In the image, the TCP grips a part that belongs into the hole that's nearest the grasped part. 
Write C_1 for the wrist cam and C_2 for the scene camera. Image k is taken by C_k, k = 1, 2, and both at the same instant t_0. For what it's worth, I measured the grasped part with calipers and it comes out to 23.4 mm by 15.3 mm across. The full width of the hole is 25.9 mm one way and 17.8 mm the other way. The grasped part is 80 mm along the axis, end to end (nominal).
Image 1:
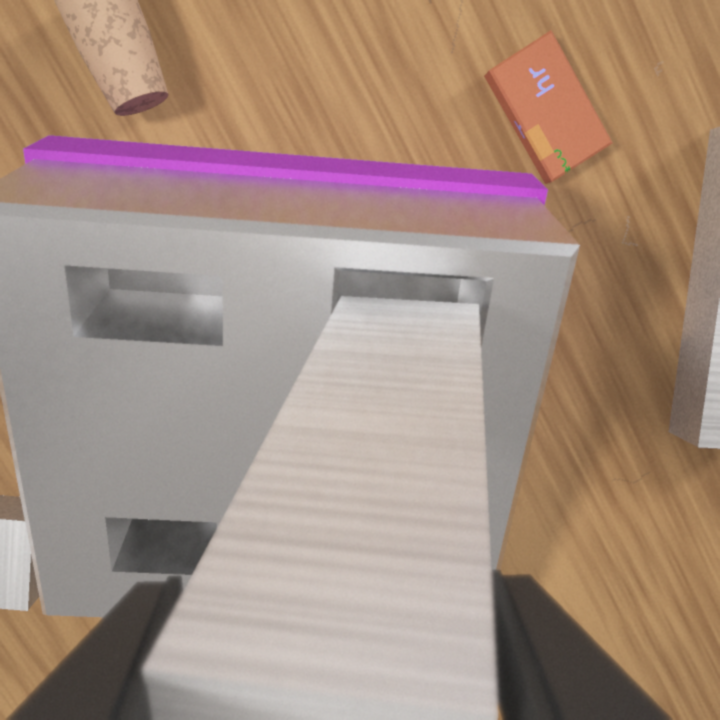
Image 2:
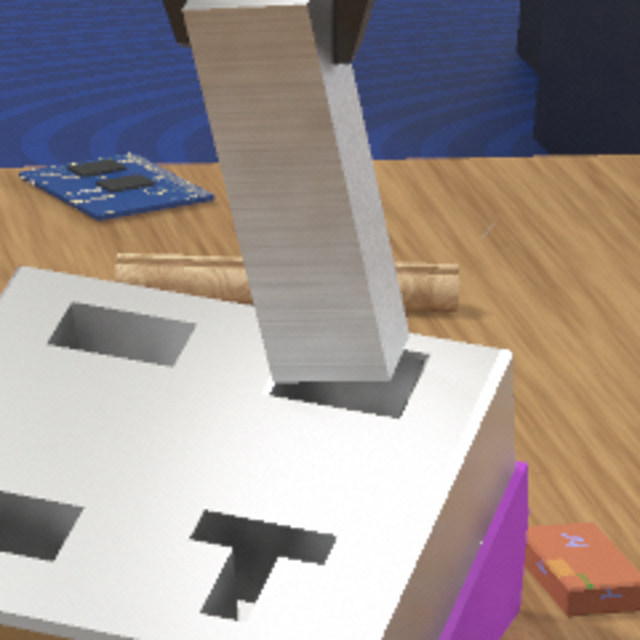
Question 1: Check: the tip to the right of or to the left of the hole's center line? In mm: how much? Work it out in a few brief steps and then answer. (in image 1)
Tip at [407, 341], hole at [408, 324]
Gap along the axis ≈ 4.7 mm
Pushed straight in, it lands at [405, 329]
Its miss has a component of 4.1 px left
Scale that way ≈ 5.58 px/mm
Offset = 4.1 / 5.58 = 0.7 mm
Answer: 0.7 mm left
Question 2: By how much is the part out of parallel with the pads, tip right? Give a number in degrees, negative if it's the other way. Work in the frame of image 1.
10
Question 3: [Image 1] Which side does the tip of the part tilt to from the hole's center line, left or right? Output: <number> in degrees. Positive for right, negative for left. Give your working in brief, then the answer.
Tip at [407, 341]
50 mm back along its center line: [370, 512]
If it were straight, that would be at [445, 547]
The difference has a component of 65.6 px left
At about 9.1 px/mm, that's 65.6 / 9.1 = 7.2 mm
Its back end leans asin(7.2 / 50) = 8° that way, so its tip points right
Answer: 8
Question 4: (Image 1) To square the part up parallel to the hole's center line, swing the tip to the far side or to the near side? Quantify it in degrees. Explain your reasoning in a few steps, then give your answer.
Tip at [407, 341]
50 mm back along its center line: [370, 512]
If it were straight, that would be at [445, 547]
The difference has a component of 41.6 px to the near side
At about 6.93 px/mm, that's 41.6 / 6.93 = 6.0 mm
Its back end leans asin(6.0 / 50) = 7° that way, so its tip points to the far side
Answer: 7° to the near side
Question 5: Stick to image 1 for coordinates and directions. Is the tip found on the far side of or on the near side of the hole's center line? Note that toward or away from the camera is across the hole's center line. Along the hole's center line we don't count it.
Far side
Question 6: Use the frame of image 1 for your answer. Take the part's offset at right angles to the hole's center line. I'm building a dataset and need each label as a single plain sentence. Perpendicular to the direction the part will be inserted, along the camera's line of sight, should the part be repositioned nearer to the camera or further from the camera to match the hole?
It should be repositioned nearer to the camera.
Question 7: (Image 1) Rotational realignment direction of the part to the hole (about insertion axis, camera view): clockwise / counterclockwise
clockwise
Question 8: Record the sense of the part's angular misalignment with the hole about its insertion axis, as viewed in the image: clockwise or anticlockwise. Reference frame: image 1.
anticlockwise
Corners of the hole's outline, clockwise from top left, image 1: [339, 272], [487, 283], [471, 371], [333, 363]
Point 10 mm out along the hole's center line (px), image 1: [413, 350]
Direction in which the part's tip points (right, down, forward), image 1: [0.14, -0.39, 0.91]
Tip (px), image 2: [341, 358]
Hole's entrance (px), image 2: [346, 374]
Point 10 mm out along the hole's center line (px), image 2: [344, 334]
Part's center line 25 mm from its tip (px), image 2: [315, 247]
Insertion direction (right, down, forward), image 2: [0.07, 0.74, 0.67]
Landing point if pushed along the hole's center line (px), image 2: [342, 377]
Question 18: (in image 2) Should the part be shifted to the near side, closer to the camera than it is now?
No
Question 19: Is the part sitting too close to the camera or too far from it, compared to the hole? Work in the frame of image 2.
Too close
